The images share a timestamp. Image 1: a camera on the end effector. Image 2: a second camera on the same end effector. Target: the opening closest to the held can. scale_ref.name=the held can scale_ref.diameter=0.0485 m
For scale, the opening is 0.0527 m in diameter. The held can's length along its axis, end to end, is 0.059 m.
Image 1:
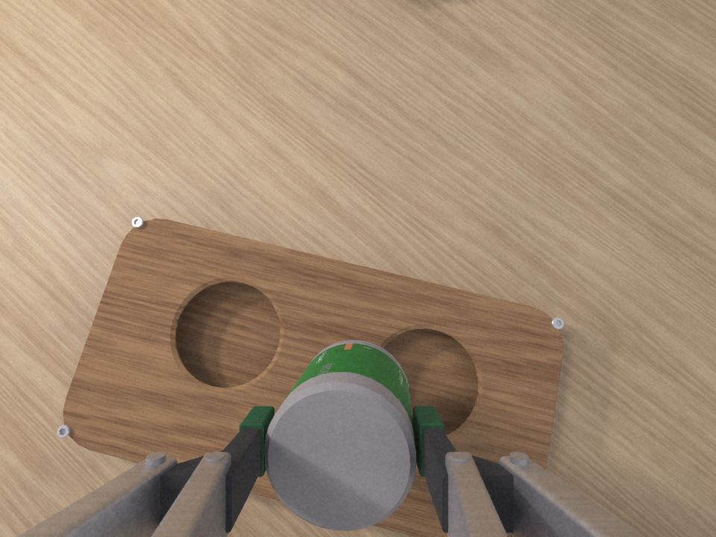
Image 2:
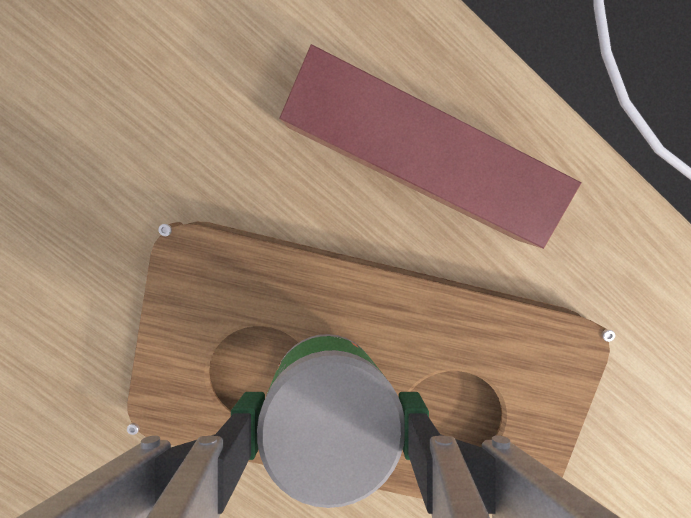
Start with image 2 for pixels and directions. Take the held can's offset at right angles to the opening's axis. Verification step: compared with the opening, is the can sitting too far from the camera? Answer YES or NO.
NO
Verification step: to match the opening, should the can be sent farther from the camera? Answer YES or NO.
YES
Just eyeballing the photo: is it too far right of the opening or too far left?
It's too far right.
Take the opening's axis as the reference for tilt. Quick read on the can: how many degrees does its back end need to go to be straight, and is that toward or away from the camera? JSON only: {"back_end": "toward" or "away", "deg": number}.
{"back_end": "away", "deg": 15}
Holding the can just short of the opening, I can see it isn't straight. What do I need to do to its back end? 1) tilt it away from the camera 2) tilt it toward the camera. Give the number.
1
